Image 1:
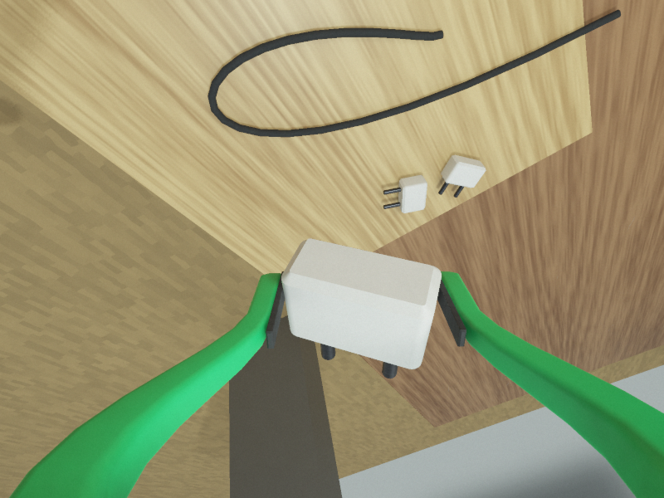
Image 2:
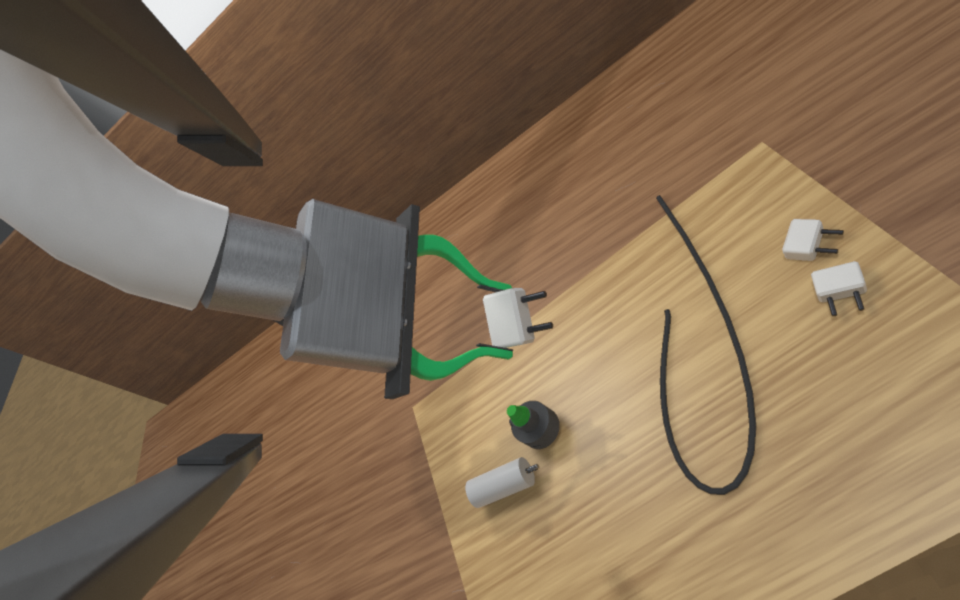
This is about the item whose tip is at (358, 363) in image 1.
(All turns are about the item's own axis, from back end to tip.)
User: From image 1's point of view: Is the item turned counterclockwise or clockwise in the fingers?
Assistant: clockwise
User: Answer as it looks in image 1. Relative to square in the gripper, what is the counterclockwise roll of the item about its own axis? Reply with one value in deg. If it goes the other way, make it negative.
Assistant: -19.1
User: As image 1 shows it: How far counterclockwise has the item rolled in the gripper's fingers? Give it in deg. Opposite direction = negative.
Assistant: -19.1
